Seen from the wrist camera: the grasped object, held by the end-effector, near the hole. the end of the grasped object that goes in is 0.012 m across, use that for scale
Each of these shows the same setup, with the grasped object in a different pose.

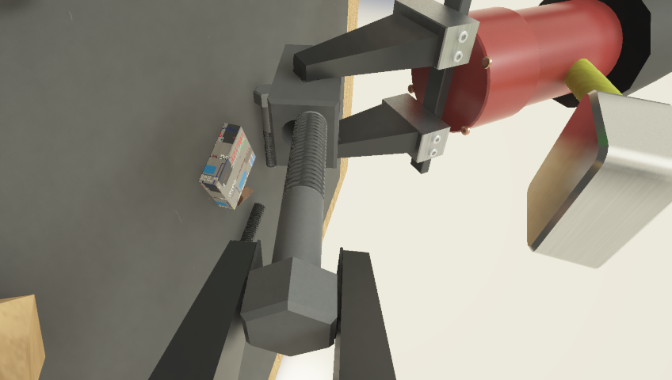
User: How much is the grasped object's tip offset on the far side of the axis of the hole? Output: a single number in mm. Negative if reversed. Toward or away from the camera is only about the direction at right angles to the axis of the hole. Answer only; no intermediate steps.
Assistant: -8.2
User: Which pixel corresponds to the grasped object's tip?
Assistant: (311, 124)
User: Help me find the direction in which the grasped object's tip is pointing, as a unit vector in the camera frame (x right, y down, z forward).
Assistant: [0.01, -0.66, 0.75]
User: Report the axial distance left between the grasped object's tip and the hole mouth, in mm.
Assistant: 4.1 mm

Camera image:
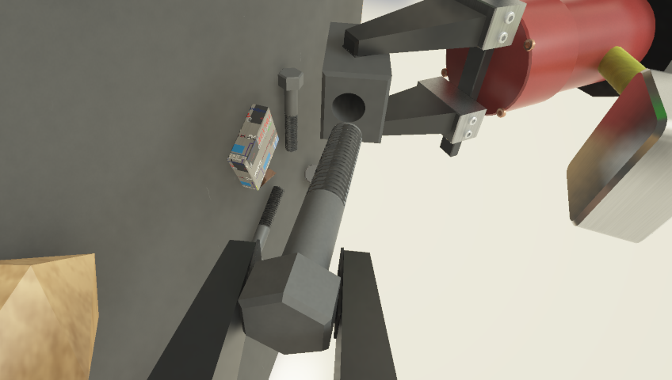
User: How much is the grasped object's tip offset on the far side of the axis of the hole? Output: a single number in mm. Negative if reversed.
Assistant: 1.9
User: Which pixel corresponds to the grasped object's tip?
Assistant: (346, 135)
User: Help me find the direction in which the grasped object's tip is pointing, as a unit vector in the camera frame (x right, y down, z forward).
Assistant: [0.18, -0.60, 0.78]
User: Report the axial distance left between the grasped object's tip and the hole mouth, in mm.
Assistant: 15.9 mm
